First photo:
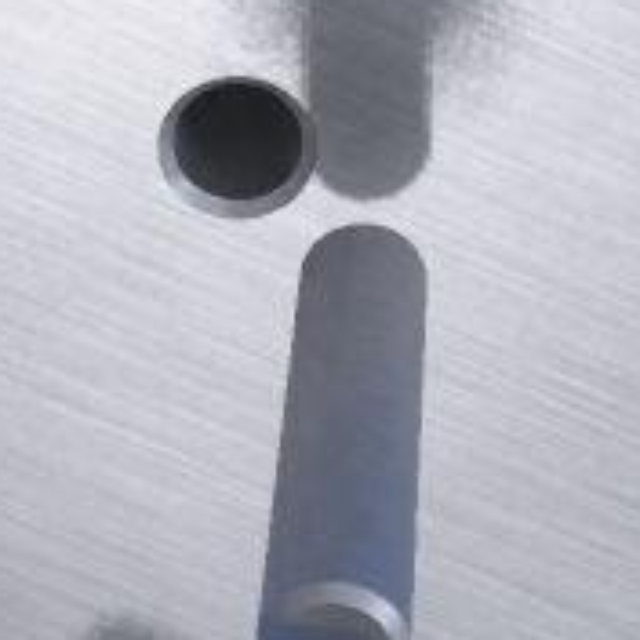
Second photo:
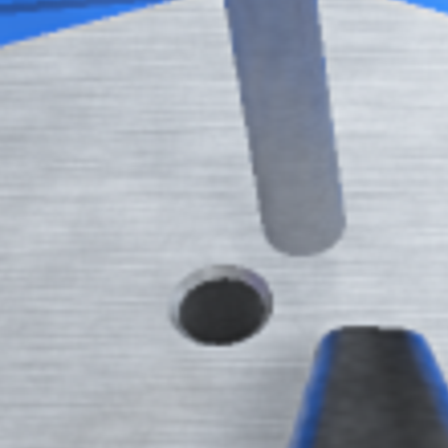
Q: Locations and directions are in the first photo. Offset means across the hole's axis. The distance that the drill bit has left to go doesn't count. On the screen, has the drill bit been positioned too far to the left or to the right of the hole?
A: It has been positioned too far to the right.
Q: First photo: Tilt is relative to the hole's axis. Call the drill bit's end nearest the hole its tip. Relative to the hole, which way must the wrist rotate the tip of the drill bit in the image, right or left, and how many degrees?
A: Left, 3 degrees
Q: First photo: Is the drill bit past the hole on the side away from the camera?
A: Yes
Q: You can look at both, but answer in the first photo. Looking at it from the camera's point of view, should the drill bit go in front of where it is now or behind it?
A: front
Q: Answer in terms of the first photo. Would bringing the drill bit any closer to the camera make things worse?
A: No
